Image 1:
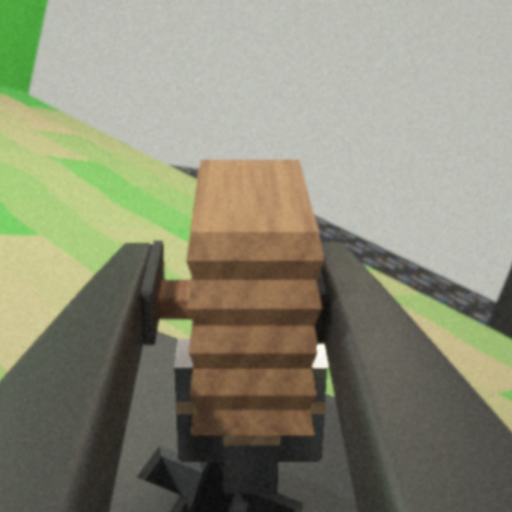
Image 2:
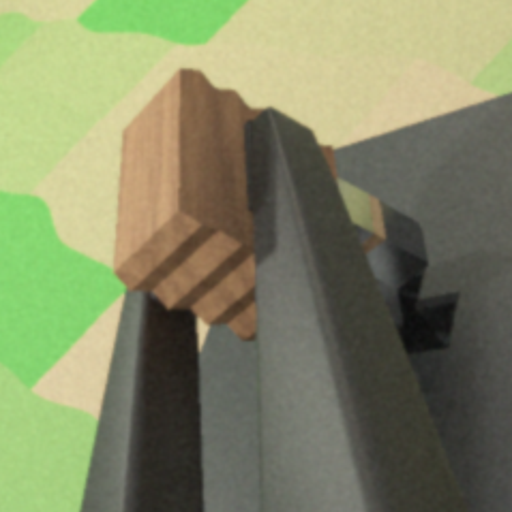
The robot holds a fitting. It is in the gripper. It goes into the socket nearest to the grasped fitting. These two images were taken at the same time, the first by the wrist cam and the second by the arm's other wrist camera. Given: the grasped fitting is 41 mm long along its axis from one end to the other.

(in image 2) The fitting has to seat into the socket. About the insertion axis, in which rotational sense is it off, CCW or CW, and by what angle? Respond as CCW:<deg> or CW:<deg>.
CCW:15
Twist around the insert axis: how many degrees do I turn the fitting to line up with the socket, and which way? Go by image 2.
15°, clockwise
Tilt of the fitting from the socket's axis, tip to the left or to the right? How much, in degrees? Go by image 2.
18 deg right
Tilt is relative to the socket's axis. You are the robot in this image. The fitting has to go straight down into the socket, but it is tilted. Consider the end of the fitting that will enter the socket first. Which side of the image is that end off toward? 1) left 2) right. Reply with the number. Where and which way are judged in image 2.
2
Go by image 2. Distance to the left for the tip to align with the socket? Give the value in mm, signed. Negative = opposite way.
4.1
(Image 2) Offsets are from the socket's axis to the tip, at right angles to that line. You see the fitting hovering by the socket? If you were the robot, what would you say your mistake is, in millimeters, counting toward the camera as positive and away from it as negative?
-2.3 mm
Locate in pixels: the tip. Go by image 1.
(249, 446)
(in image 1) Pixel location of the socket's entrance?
(222, 490)
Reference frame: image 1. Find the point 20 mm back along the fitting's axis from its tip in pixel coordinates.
(250, 331)
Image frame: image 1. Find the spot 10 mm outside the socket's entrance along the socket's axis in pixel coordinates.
(241, 432)
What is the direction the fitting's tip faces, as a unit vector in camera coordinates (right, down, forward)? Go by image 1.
[0.00, 0.91, 0.42]
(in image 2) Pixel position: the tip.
(376, 282)
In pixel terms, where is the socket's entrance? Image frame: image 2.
(382, 332)
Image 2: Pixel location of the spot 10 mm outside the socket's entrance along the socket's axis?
(346, 291)
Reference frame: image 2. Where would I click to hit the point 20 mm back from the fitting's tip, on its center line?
(270, 229)
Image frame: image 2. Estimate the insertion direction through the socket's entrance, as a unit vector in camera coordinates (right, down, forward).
[0.60, 0.64, 0.47]
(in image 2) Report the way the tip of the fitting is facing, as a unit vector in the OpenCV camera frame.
[0.81, 0.41, 0.43]
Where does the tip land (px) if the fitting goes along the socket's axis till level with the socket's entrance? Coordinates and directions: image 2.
(397, 306)
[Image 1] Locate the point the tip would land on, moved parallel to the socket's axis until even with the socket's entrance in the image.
(238, 479)
